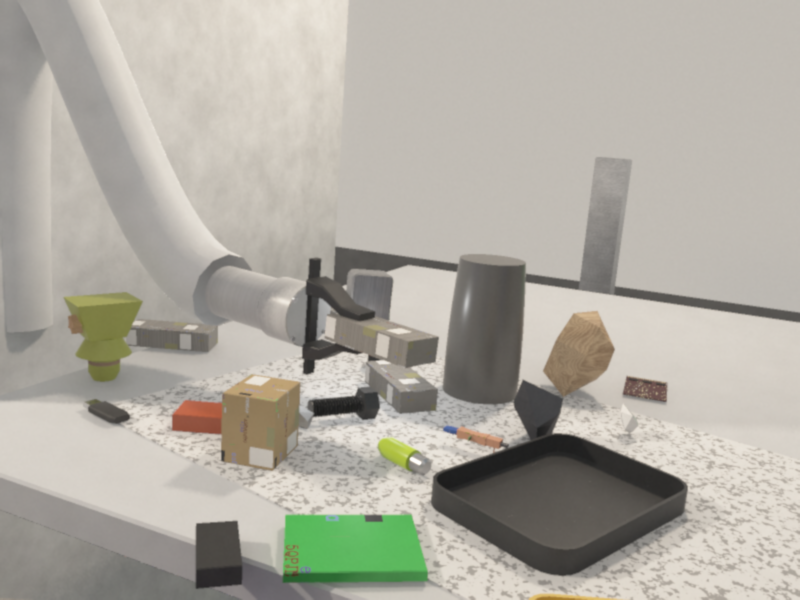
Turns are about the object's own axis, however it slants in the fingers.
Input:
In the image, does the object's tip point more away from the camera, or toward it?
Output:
Toward
